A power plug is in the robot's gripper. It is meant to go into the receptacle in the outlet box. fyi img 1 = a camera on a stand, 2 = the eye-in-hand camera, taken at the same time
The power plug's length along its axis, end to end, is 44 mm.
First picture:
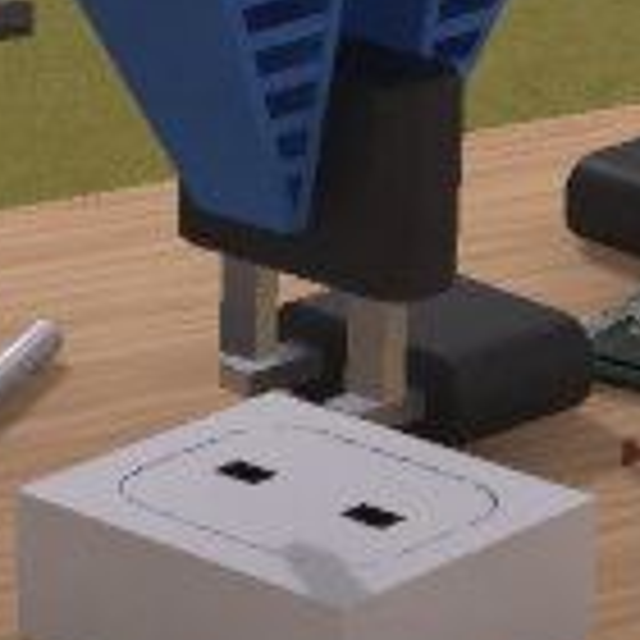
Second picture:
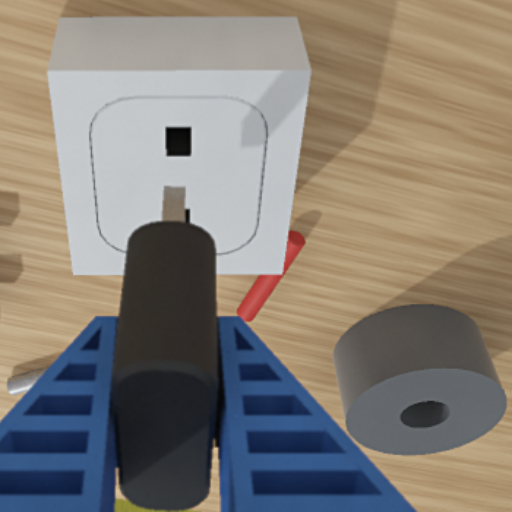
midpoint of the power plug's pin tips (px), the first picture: [309, 376]
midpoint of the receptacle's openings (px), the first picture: [308, 493]
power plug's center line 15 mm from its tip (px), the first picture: [314, 264]
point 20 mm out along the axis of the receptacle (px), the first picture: [309, 347]
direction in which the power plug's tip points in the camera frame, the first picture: [-0.04, 0.97, 0.25]
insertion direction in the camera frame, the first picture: [-0.01, 0.96, 0.28]
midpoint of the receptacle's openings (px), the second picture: [178, 183]
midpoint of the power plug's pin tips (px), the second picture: [174, 239]
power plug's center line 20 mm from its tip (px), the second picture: [170, 321]
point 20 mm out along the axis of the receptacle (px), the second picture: [179, 252]
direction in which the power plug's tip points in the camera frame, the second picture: [0.04, -0.64, 0.76]
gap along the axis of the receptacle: 15.7 mm
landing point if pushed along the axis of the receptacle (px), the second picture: [173, 185]
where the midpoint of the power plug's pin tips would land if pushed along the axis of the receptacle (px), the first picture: [308, 490]
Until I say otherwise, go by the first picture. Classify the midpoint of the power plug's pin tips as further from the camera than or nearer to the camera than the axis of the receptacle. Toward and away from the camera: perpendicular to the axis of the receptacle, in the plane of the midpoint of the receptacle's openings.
further
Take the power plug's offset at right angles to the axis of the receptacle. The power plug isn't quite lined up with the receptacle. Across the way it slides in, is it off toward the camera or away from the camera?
away
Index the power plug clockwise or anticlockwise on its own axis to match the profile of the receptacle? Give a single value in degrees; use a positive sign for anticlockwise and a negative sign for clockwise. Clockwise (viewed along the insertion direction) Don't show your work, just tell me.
0
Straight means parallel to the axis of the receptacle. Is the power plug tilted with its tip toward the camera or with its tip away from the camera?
It's tilted 2° with its tip toward the camera.
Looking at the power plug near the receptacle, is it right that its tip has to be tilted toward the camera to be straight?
No
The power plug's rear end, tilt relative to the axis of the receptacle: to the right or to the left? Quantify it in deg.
right, 2°
